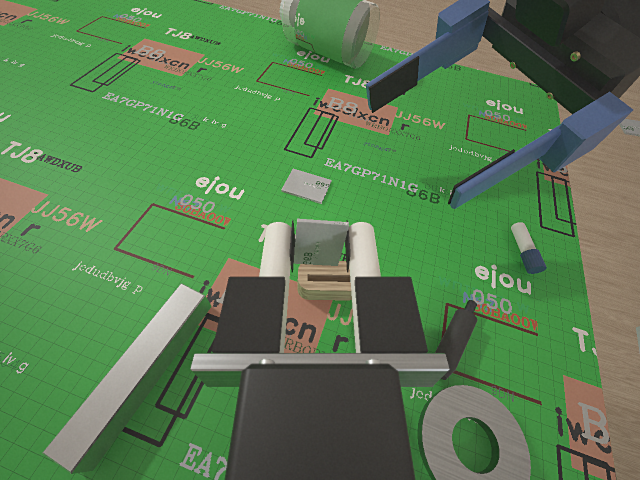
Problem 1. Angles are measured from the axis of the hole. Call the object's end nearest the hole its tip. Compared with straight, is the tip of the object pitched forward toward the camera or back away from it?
The tip is pitched forward toward the camera.

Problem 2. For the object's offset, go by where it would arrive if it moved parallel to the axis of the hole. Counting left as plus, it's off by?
9.4 mm

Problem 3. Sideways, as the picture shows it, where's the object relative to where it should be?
Too far left

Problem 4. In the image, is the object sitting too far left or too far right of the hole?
Left
